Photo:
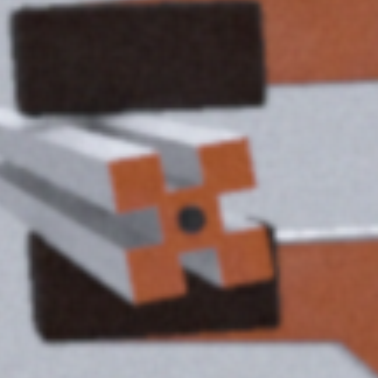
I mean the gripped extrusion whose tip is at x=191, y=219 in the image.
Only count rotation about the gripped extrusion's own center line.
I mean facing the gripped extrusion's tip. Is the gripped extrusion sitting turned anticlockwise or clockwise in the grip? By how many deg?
7.0° anticlockwise
